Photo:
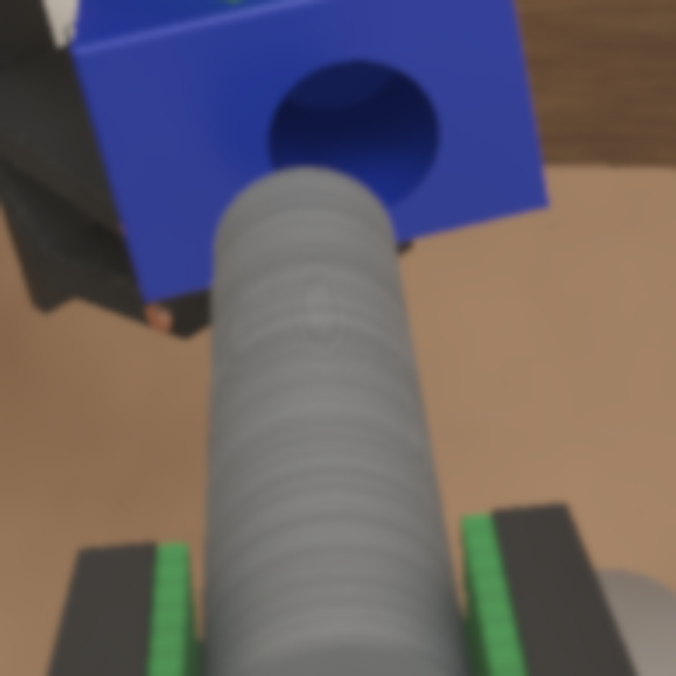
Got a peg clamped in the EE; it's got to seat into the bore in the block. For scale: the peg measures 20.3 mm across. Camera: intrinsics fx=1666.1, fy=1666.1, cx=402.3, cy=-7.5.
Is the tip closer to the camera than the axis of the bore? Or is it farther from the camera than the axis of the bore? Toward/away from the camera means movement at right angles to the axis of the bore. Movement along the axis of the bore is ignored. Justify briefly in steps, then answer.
Tip at [304, 250], bore at [354, 139]
Gap along the axis ≈ 17.2 mm
Pushed straight in, it lands at [293, 180]
Its miss has a component of 27.4 px farther from the camera
Scale that way ≈ 7.38 px/mm
Offset = 27.4 / 7.38 = 3.7 mm
=> farther
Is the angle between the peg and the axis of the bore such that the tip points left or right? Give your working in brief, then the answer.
Tip at [304, 250]
50 mm back along its center line: [325, 536]
If it were straight, that would be at [351, 545]
The difference has a component of 22.9 px left
At about 11.97 px/mm, that's 22.9 / 11.97 = 1.9 mm
Its rear end leans asin(1.9 / 50) = 2° that way, so its tip points right
=> right
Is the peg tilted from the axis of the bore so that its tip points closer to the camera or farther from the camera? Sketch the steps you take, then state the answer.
If it were straight, the peg would be seen about 30° from end-on
It's seen about 28° from end-on
Its rear end leans 30 - 28 = 2° closer to the camera, so its tip points farther from the camera
=> farther
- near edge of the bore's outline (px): [339, 61]
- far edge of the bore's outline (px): [368, 214]
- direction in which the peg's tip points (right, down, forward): [-0.09, -0.33, 0.94]
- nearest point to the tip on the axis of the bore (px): [370, 207]
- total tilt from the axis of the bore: 3°
